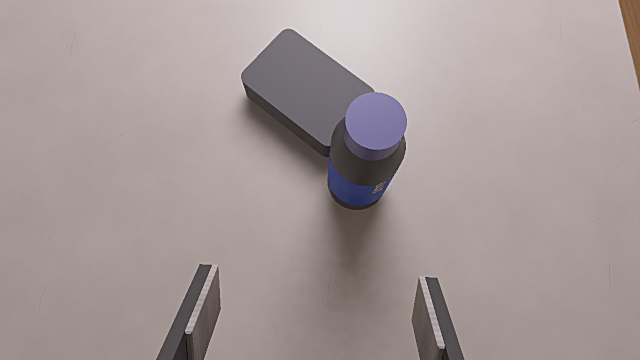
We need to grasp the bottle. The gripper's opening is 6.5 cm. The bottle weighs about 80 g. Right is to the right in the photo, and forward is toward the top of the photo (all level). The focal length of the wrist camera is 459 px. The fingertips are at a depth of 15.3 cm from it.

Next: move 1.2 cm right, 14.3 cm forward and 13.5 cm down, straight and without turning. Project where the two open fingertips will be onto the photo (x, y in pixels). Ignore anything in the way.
(288, 84) and (381, 89)

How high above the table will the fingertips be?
0.8 cm

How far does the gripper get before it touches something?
About 8.8 cm

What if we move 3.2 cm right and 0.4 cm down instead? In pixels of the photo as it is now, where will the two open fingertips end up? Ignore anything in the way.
(315, 287) and (505, 298)

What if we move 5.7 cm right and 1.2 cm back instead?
(393, 325) and (592, 336)

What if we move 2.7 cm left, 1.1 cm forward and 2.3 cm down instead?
(163, 260) and (330, 269)

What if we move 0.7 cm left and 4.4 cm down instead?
(223, 290) and (375, 299)
